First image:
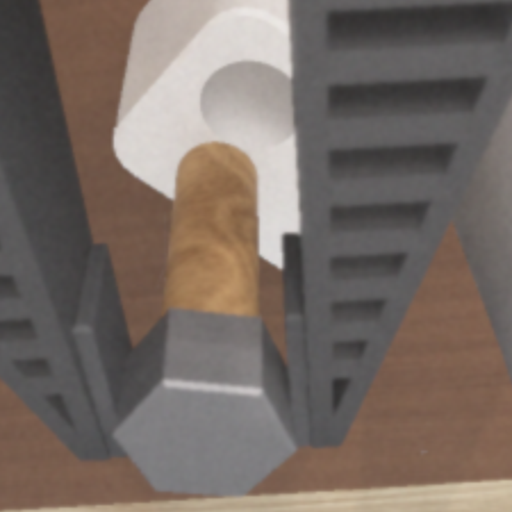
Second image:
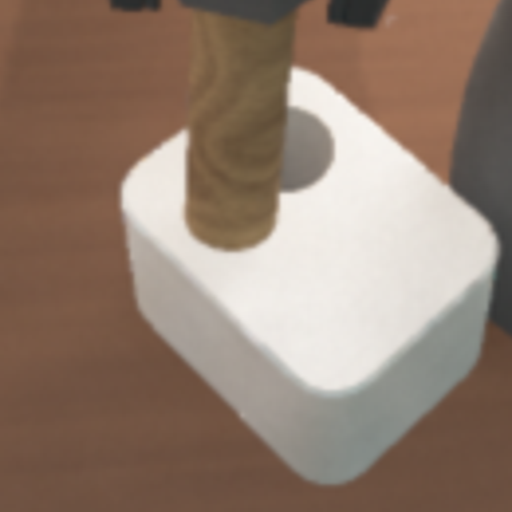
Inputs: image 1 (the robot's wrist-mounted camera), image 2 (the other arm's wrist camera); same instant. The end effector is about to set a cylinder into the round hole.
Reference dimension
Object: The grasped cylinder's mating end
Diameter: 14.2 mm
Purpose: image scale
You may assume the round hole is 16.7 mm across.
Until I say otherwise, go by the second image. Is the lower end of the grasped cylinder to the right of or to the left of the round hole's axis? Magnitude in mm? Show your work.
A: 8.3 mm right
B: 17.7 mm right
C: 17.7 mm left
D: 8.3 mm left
Leading end at (230, 215), round hole at (282, 148)
Gap along the axis ≈ 1.5 mm
Pushed straight in, it lands at (231, 220)
Its miss has a component of 53.7 px to the left
Scale that way ≈ 6.49 px/mm
Offset = 53.7 / 6.49 = 8.3 mm
Answer: D

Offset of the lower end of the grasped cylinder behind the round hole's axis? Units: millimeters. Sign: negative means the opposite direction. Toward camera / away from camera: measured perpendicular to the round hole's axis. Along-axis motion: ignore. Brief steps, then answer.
The second image: leading end at (230, 215), round hole at (282, 148)
The first image: leading end at (217, 179), round hole at (251, 107)
Let g be the gap along the axis, d the offset away from the second image's camera, and s the offset to the right in the second image
s ≈ -8.3 mm
In the second image it looks -9.9 mm out along the axis: 0.56 g + 0.83 d + 0.02 s = -9.9
In the first image it looks 12.2 mm out along the axis: 0.6 g - 0.77 d - 0.19 s = 12.2
Solving: g = 1.4 mm, d = -12.7 mm
Answer: -12.7

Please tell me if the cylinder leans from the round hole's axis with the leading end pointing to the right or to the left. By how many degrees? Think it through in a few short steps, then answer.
Leading end at (230, 215)
30 mm back along its center line: (240, 71)
If it were straight, that would be at (224, 99)
The difference has a component of 16.7 px to the right
At about 7.28 px/mm, that's 16.7 / 7.28 = 2.3 mm
Its rear end leans asin(2.3 / 30) = 4° that way, so its leading end points to the left
Answer: left, 4°

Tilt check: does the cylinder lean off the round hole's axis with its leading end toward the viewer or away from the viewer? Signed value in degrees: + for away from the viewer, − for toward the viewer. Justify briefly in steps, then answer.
If it were straight, the cylinder would be seen about 32° from end-on
It's seen about 41° from end-on
Its rear end leans 41 - 32 = 9° away from the viewer, so its leading end points toward the viewer
Answer: -9
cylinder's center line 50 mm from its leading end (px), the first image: (208, 375)
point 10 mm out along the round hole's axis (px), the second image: (282, 111)
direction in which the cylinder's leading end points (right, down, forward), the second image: [-0.09, 0.77, 0.63]
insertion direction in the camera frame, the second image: [-0.03, 0.65, 0.76]
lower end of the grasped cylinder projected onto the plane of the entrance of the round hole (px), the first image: (217, 173)

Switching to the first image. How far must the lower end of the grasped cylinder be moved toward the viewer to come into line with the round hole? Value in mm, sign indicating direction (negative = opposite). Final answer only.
14.4

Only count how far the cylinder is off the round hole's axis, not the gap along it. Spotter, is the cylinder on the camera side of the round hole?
No
